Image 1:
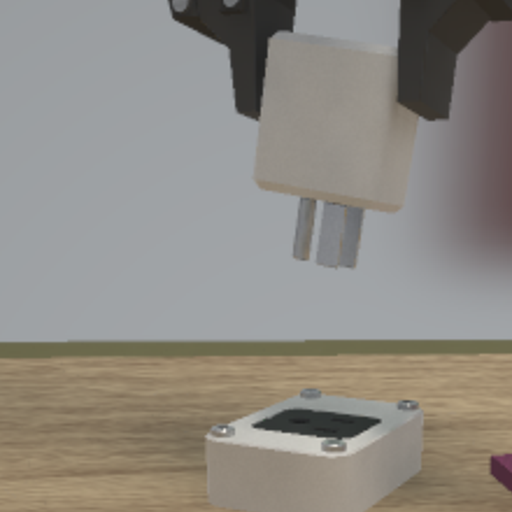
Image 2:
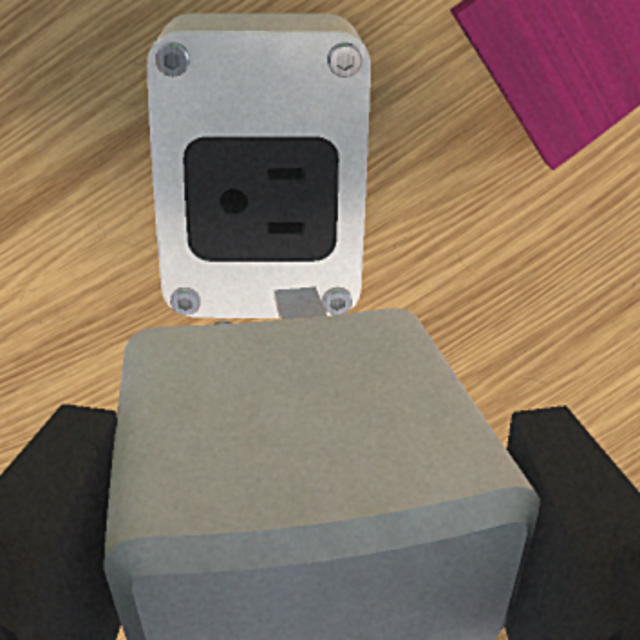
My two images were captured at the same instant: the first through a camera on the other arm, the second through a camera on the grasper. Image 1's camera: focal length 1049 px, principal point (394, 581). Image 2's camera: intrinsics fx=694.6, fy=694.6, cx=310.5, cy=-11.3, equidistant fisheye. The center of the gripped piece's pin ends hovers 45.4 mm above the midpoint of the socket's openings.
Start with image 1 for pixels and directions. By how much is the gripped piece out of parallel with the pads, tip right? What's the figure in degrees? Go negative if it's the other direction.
-11
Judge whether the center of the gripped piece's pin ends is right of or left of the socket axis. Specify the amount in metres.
0.0002 m right
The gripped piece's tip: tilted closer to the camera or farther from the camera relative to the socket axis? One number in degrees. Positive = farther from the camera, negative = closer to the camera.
-2
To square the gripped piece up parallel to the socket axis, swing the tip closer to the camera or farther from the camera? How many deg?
2° farther
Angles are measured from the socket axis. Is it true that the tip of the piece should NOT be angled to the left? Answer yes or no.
yes
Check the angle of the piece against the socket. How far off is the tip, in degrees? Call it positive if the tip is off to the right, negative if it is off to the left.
-8°
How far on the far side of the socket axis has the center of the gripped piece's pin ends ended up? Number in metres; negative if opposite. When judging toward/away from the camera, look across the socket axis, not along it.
0.0000
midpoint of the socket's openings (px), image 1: (317, 422)
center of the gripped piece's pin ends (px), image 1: (319, 263)
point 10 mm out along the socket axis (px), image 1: (318, 389)
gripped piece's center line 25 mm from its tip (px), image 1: (332, 168)
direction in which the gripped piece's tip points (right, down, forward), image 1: [-0.17, 0.93, 0.33]
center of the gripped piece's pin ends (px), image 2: (261, 329)
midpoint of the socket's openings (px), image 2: (261, 202)
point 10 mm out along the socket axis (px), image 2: (261, 224)
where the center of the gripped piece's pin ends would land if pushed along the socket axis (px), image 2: (262, 201)
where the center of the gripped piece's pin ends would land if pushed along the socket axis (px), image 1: (318, 422)
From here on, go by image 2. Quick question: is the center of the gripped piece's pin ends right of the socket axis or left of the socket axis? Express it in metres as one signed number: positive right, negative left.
0.0001
